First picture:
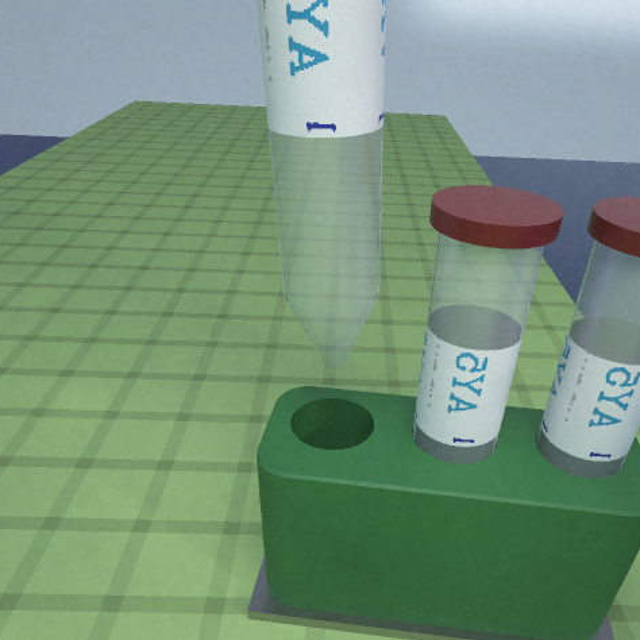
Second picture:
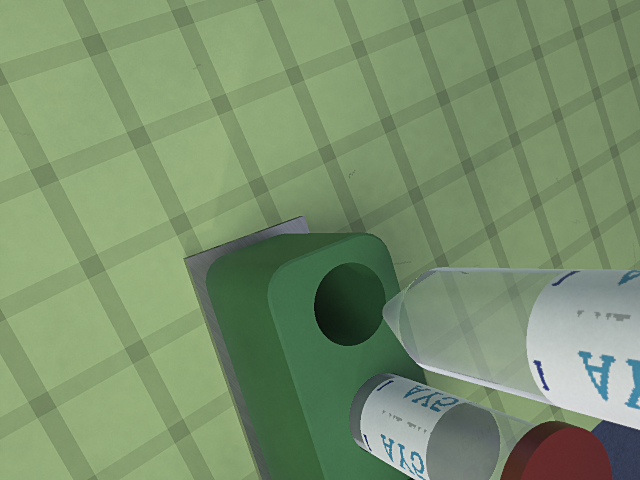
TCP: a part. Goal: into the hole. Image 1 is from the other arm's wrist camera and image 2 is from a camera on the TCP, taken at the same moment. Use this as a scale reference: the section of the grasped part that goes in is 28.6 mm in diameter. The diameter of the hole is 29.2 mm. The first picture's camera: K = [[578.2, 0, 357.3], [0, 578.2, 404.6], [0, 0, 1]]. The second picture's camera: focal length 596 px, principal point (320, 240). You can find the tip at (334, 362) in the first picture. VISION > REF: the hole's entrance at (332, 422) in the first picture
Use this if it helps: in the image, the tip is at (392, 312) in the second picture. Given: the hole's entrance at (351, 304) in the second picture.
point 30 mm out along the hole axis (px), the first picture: (334, 348)
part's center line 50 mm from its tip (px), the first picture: (328, 207)
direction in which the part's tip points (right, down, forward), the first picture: [0.00, 0.79, 0.61]
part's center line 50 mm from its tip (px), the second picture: (506, 328)
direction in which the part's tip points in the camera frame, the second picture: [-0.43, 0.03, 0.90]
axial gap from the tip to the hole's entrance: 25 mm
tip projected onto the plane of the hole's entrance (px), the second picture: (351, 304)
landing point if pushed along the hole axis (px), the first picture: (332, 422)
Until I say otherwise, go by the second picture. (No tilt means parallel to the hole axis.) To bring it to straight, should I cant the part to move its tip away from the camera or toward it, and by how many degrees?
Tip toward the camera, 3°
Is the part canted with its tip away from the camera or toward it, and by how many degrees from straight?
Tip away from the camera, 3°
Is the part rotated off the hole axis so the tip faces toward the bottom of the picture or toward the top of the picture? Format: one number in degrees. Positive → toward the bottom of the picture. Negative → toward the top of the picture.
+1
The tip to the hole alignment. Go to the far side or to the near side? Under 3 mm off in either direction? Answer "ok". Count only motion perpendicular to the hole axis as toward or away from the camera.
ok
